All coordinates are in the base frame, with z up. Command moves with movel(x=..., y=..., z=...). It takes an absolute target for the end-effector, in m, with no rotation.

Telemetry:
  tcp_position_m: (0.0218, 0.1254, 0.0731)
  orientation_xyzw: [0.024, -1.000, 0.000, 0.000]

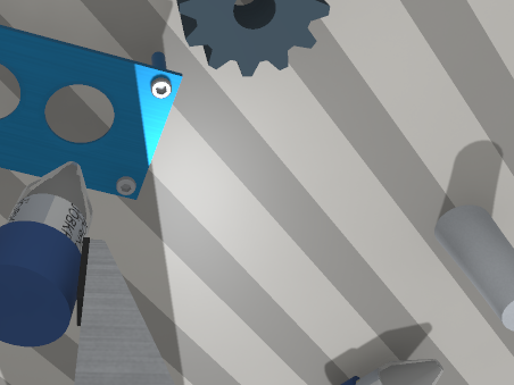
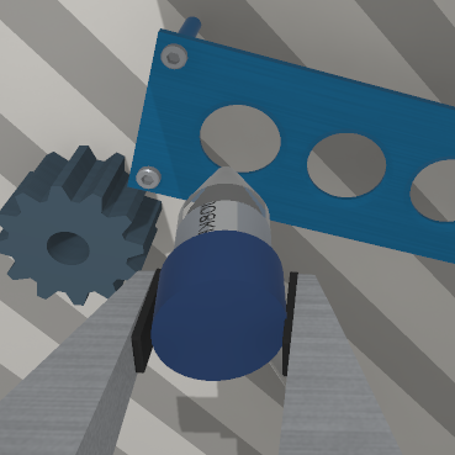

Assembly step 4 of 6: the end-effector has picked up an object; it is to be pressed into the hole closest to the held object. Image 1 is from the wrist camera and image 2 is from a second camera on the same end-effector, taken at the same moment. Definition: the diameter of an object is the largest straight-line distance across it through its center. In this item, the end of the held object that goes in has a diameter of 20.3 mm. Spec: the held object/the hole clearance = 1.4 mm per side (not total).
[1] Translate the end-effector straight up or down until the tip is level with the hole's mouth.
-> movel(x=0.0218, y=0.1254, z=0.0511)
